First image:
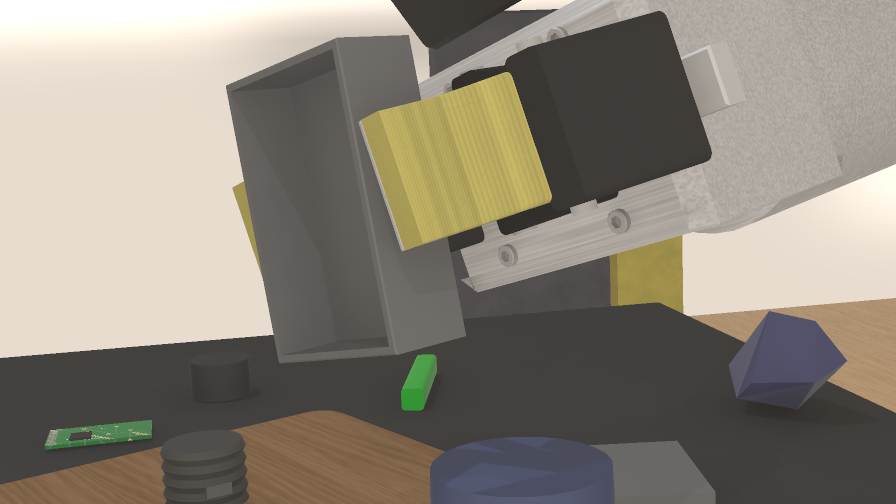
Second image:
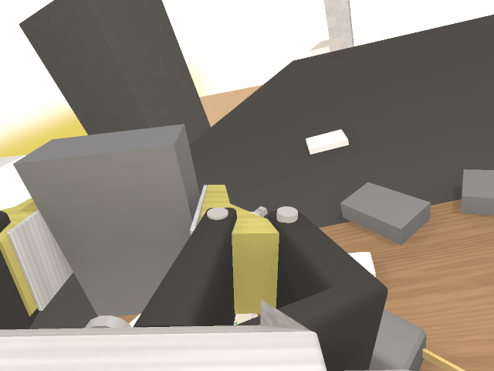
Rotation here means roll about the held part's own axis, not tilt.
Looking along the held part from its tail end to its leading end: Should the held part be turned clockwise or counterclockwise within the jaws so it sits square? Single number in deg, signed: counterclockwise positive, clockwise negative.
-6
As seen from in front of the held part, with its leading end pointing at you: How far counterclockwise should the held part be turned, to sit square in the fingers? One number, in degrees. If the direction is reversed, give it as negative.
6
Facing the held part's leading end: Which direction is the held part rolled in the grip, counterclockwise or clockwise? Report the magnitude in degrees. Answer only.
clockwise, 6°
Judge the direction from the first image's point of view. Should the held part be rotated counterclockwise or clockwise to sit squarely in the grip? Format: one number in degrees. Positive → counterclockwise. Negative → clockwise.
6
